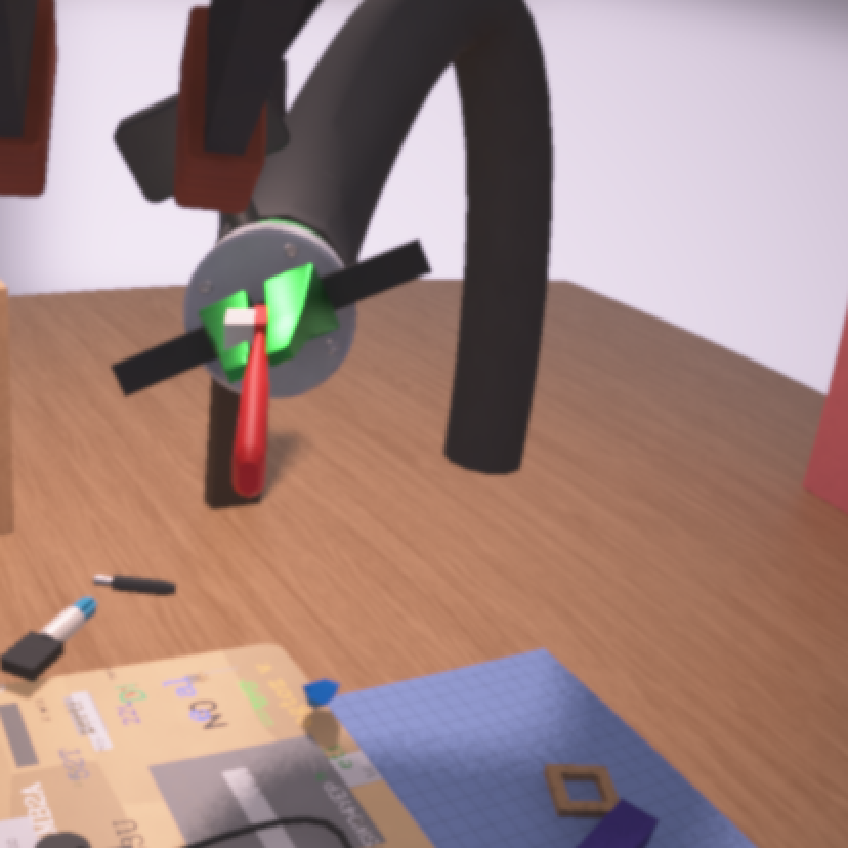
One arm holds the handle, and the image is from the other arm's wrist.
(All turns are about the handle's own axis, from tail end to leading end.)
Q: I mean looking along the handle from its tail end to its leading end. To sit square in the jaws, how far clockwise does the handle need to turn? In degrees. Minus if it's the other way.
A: 24
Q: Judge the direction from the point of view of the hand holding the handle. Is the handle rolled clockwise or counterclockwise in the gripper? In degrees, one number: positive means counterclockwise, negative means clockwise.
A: 24
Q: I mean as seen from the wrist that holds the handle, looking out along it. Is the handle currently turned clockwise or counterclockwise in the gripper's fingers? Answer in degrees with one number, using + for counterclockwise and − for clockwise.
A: 24
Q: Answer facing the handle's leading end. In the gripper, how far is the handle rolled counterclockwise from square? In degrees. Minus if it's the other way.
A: -24
